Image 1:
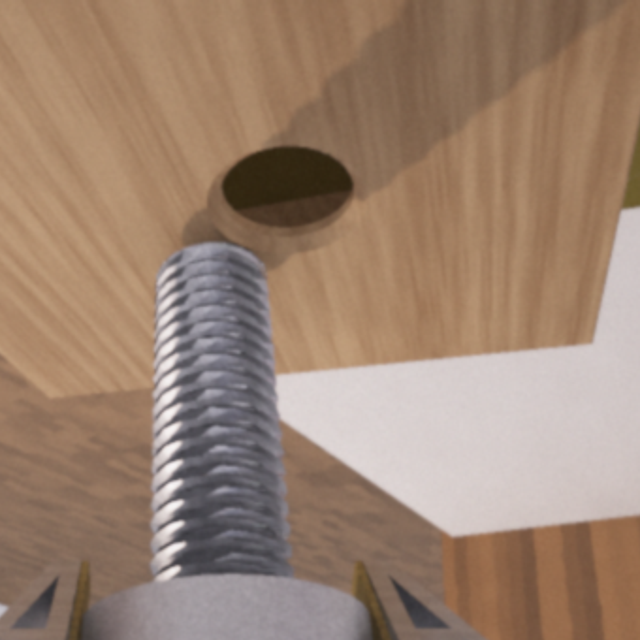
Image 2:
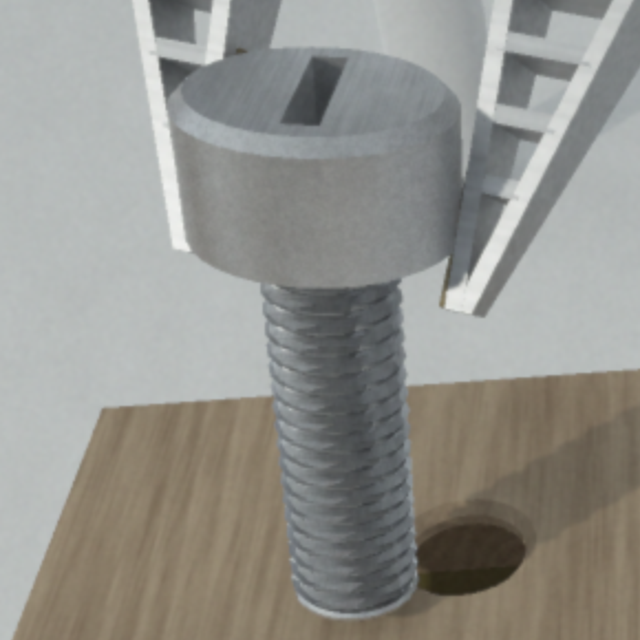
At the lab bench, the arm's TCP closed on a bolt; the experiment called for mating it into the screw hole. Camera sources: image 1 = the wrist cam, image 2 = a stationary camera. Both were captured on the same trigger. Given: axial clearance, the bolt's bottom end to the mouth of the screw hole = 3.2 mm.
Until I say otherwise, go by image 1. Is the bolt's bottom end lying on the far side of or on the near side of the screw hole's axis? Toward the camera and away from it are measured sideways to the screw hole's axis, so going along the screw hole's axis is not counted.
Far side

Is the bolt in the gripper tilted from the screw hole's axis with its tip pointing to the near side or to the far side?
Far side

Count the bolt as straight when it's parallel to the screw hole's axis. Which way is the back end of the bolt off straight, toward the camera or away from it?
Toward the camera, by 8.7°.
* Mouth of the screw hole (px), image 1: (285, 204)
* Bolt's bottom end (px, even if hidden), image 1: (210, 280)
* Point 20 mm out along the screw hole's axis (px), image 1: (281, 314)
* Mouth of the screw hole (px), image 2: (463, 546)
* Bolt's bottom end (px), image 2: (356, 587)
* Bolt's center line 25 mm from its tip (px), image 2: (345, 456)
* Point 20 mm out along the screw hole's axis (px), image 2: (442, 453)
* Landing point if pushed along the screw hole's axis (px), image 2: (360, 601)
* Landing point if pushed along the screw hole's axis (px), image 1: (212, 265)

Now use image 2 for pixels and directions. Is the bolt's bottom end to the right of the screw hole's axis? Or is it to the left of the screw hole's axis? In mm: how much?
18.5 mm left

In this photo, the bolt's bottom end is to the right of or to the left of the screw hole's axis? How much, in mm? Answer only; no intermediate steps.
18.5 mm left

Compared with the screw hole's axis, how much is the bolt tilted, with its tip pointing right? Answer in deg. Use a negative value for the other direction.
-9.2

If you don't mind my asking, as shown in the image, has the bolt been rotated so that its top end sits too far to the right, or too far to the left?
Its top end sits 9.2° too far to the right.
